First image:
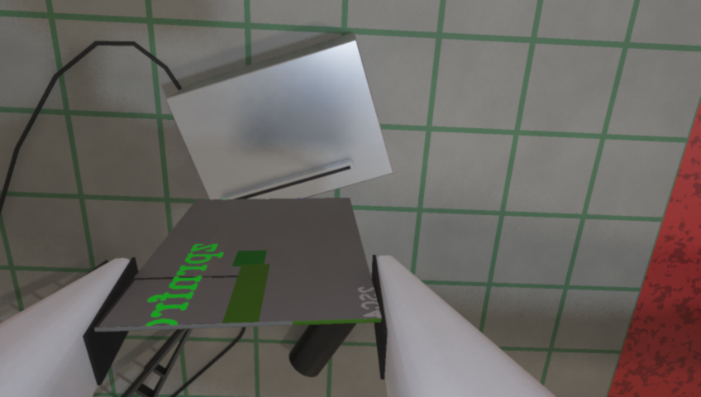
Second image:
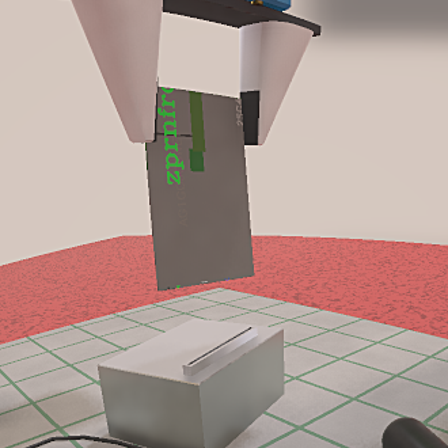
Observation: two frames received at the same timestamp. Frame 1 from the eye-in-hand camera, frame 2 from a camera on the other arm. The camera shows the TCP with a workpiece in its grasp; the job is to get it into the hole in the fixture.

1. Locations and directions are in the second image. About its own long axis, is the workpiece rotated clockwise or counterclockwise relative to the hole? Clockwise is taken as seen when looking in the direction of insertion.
clockwise

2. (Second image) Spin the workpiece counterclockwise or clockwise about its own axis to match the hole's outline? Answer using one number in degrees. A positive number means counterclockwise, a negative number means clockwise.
17

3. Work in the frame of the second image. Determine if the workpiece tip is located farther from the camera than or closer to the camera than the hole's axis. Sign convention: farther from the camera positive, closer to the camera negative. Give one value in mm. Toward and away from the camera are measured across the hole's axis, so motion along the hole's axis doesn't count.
3

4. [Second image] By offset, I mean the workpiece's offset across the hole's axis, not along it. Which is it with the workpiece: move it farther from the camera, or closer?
Move it closer to the camera, 3 mm.

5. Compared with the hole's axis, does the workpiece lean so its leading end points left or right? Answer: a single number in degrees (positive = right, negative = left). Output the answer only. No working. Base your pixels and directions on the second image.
1

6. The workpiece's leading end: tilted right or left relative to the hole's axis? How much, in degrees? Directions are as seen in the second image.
right, 1°

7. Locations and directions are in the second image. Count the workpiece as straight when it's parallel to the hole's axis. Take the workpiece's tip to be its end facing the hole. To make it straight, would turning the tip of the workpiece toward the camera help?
No
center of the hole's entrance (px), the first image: (286,185)
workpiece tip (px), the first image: (273,199)
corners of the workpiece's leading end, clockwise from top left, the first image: (200,199), (345,197), (345,199), (200,202)
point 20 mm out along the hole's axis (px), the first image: (280,204)
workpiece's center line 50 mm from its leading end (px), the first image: (259,253)
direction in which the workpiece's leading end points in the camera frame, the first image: [-0.07, -0.28, 0.96]
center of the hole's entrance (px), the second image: (223,344)
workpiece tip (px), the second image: (209,283)
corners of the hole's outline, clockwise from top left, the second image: (188,363), (250,327), (252,327), (191,364)
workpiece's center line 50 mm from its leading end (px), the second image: (200,169)
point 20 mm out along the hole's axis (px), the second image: (220,300)
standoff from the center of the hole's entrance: 27 mm
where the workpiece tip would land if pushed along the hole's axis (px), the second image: (213,342)
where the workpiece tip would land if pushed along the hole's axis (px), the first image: (282,173)
